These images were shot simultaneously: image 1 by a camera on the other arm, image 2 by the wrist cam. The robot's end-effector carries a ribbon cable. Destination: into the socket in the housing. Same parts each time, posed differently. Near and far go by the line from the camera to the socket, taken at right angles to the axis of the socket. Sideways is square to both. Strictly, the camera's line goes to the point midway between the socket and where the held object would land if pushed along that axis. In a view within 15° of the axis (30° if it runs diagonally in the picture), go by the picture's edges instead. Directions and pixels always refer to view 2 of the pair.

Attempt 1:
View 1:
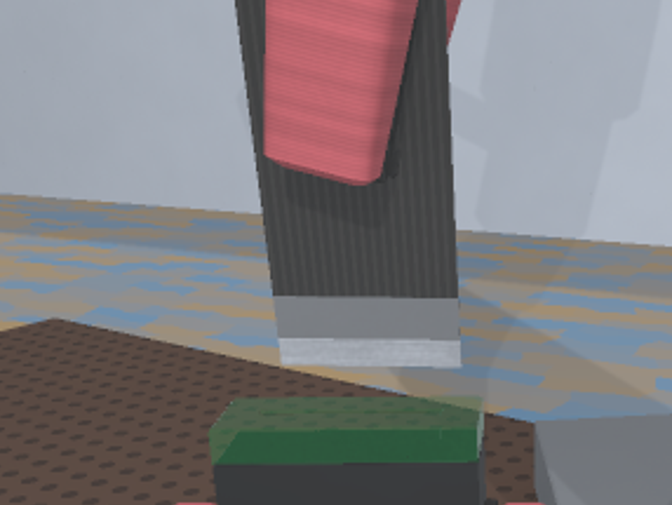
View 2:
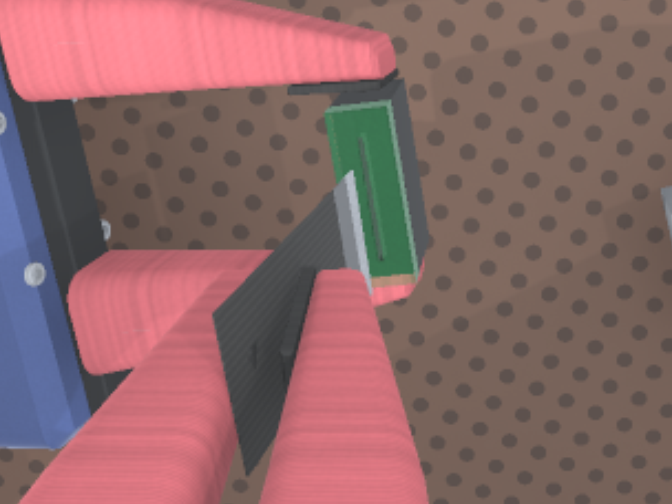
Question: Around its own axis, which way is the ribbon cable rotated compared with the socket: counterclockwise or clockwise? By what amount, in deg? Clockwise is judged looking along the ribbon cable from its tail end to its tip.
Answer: 1 degree clockwise
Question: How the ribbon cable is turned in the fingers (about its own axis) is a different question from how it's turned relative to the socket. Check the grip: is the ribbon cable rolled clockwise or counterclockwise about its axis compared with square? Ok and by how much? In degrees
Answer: 6 degrees counterclockwise
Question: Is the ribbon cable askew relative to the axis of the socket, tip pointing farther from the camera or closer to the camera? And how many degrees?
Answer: 5 degrees closer
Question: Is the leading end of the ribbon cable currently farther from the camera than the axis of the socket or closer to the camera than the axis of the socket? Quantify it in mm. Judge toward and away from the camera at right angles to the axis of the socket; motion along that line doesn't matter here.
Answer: 3.4 mm farther
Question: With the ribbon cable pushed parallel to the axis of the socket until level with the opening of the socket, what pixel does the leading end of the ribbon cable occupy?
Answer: (368, 219)

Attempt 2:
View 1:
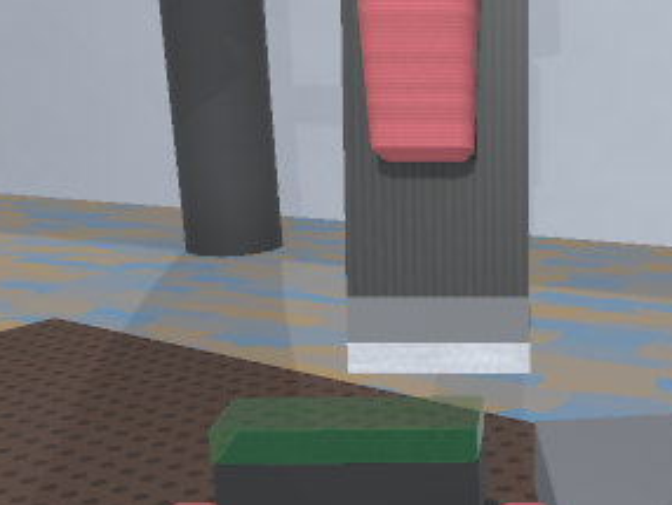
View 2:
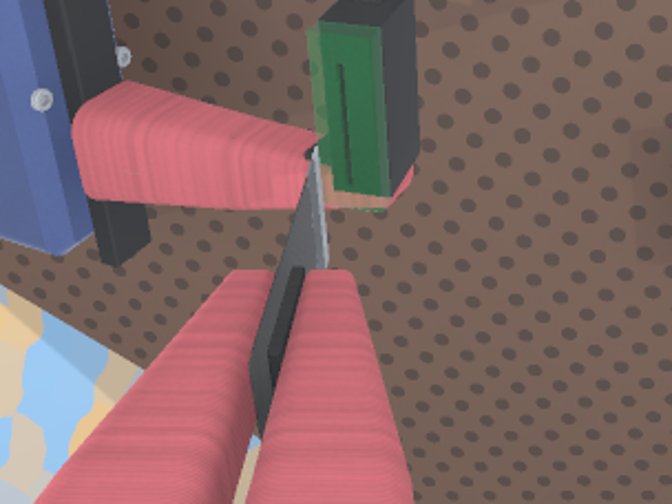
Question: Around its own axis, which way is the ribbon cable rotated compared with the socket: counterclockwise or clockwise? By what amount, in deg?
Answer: 0 degrees
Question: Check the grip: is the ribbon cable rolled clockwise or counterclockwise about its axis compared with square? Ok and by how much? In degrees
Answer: 0 degrees
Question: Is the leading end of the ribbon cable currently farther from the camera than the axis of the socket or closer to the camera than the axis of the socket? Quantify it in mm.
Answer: 11.8 mm farther
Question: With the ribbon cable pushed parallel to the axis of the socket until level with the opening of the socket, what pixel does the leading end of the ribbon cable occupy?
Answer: (336, 185)
